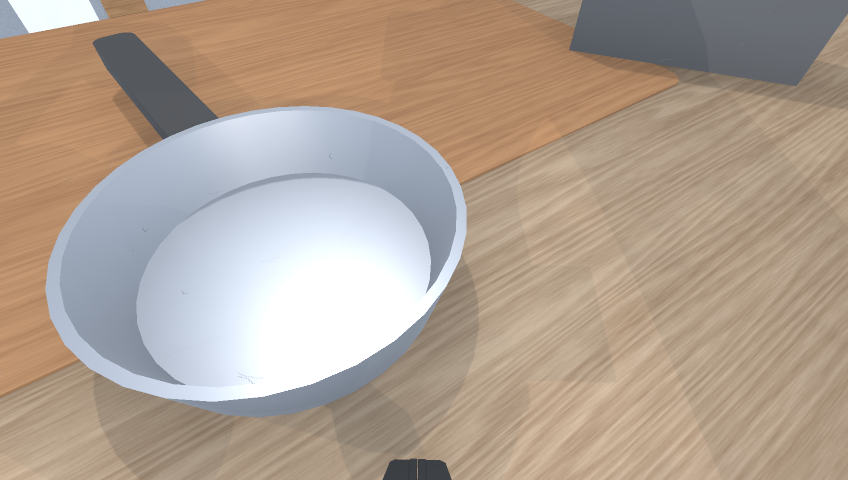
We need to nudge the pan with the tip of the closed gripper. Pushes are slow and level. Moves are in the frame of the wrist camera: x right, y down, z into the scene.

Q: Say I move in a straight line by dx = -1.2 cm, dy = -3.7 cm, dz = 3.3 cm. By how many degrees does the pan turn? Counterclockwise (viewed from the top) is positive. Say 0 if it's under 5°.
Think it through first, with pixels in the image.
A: The push goes from (417, 467) to (385, 313).
In the image, it goes mostly up.
The center of mass is at (271, 231). Projected to the push's height, it's at (275, 242).
The push's line passes right of the center of mass.
Pushing up, right of the center of mass, turns it counterclockwise.
Answer: 8
